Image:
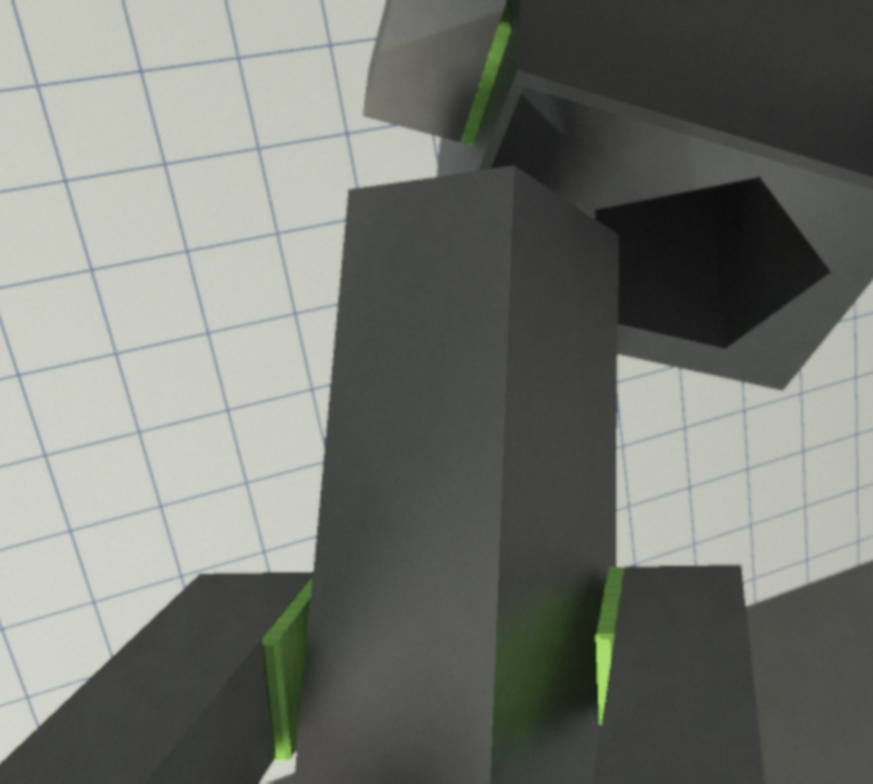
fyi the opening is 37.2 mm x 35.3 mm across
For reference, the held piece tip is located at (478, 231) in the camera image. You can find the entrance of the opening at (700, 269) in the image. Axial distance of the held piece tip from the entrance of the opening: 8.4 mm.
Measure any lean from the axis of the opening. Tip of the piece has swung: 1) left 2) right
2
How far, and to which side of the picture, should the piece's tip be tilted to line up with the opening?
1.5° to the left
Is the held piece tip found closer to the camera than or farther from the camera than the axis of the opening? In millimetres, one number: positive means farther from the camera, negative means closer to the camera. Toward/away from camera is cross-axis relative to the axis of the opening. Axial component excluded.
-16.7
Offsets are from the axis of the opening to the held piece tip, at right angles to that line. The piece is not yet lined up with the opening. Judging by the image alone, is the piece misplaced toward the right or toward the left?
Toward the left
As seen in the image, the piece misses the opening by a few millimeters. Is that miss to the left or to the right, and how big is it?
To the left, 30.2 mm
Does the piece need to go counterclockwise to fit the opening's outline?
No
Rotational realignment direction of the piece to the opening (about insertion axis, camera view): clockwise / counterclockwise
clockwise
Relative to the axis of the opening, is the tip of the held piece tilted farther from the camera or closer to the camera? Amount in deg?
Closer, 17.4°
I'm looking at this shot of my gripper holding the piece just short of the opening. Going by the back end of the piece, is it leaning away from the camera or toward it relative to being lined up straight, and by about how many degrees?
Away from the camera, 17.4°
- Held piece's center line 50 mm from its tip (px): (458, 623)
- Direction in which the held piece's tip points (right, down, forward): [-0.01, -0.94, 0.34]
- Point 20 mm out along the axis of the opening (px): (710, 378)
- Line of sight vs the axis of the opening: 47.8°
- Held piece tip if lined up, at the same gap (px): (704, 313)
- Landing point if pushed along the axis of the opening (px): (481, 186)
